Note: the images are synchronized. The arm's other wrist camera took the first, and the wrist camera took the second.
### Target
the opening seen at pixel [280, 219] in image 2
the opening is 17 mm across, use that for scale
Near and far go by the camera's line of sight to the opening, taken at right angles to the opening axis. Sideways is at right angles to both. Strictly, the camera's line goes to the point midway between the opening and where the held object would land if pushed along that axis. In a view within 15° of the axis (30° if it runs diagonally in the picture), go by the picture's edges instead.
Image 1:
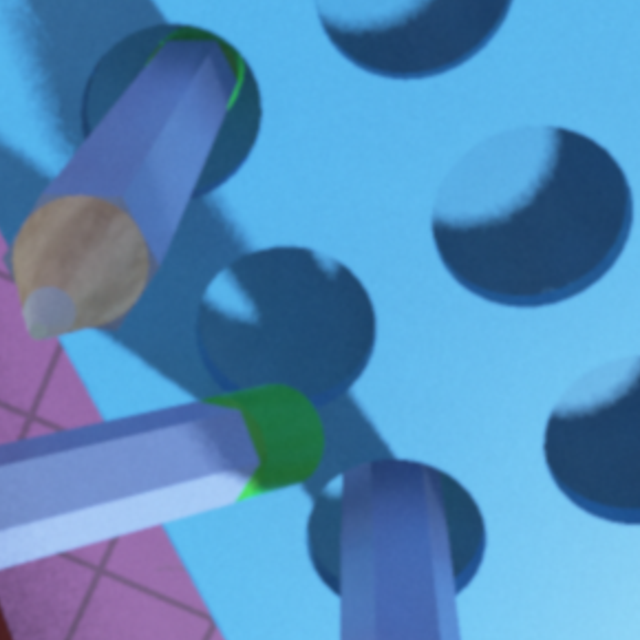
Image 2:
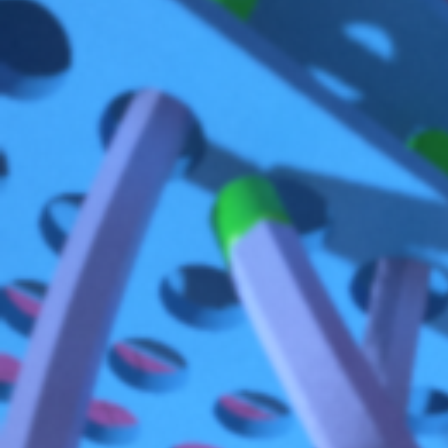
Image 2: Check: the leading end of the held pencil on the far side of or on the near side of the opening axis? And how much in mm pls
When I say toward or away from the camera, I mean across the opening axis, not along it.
Near side, 6.2 mm

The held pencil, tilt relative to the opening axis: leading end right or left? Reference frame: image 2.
Left

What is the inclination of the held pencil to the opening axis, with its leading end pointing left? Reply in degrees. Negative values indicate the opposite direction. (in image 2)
29
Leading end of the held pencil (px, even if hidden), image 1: (285, 433)
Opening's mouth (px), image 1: (284, 330)
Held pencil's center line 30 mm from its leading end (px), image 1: (72, 487)
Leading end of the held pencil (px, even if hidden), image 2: (240, 205)
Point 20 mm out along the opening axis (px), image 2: (245, 337)
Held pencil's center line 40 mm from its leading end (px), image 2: (343, 406)
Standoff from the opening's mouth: 4.9 mm
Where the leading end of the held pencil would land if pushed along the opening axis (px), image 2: (250, 178)
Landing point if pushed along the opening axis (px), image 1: (287, 417)

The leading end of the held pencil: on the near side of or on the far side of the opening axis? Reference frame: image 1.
Far side

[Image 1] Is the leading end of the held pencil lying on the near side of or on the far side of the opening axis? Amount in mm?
Far side, 8.9 mm
